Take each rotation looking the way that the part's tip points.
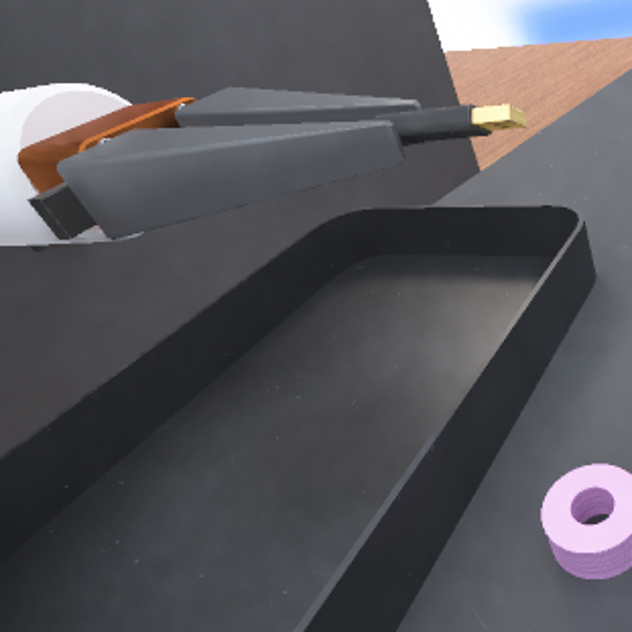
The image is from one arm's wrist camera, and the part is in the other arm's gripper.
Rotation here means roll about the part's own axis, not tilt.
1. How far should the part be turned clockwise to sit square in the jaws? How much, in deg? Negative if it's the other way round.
30
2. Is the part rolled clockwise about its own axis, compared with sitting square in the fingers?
No
